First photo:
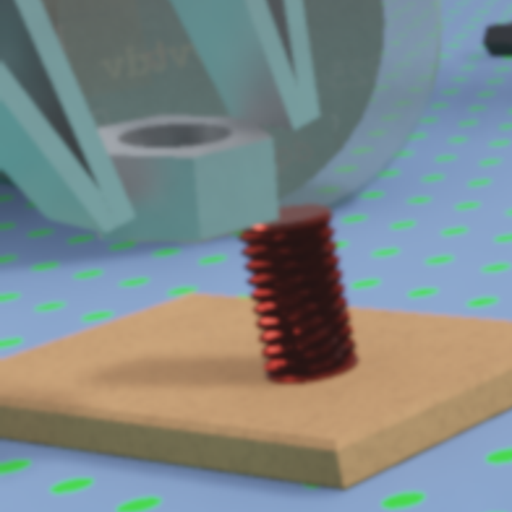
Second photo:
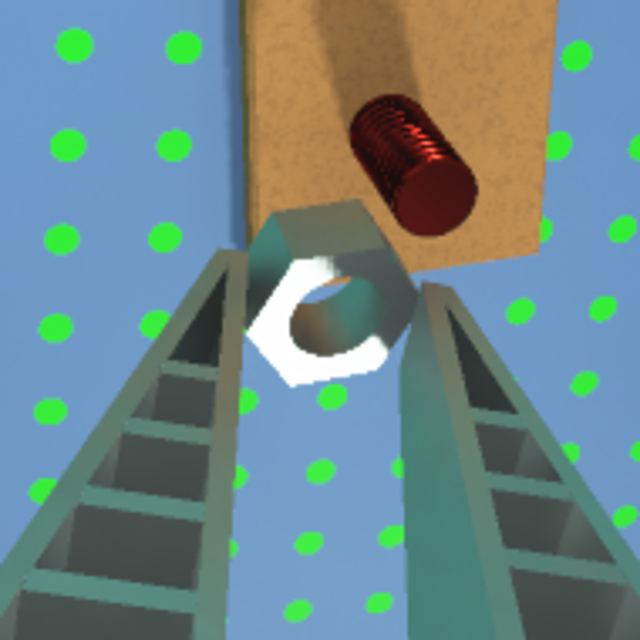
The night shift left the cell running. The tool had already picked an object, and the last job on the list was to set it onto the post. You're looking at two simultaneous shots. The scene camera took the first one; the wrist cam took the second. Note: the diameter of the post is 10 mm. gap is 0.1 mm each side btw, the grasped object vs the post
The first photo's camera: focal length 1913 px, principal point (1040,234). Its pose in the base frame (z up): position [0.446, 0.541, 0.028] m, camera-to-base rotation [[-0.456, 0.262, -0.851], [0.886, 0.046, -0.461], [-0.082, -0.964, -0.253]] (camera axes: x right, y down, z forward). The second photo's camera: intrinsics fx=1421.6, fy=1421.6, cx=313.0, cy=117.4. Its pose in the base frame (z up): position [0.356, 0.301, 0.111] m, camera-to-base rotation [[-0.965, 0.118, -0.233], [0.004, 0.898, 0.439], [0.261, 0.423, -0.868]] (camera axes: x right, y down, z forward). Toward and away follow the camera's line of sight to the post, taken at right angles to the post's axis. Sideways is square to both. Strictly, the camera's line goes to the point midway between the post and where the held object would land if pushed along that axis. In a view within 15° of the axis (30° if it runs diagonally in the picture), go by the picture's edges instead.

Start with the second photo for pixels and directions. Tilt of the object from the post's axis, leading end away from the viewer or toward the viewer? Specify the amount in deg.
toward, 7°
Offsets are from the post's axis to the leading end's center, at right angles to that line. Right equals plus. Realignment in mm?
14.8 mm
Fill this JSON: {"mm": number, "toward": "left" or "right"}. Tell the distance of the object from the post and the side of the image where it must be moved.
{"mm": 14.8, "toward": "right"}
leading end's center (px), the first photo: (183,219)
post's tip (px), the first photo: (283,215)
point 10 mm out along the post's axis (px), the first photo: (266,123)
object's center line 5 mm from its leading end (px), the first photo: (178,170)
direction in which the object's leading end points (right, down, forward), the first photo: [-0.04, 0.96, 0.28]
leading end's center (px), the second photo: (312,265)
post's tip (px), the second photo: (436,200)
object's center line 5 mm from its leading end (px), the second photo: (326,295)
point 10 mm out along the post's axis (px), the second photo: (470,246)
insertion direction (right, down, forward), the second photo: [-0.26, -0.42, 0.87]
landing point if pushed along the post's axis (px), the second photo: (303,247)
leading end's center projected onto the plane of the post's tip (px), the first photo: (190,254)
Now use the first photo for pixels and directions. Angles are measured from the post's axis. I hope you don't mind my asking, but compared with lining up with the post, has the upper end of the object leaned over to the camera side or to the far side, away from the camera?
Camera side
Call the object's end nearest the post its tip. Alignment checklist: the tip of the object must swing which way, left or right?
right
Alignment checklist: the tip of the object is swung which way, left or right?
left
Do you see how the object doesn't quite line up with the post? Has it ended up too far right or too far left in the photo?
It's ended up too far left.
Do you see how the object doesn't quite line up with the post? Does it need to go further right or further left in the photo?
It needs to go further right.
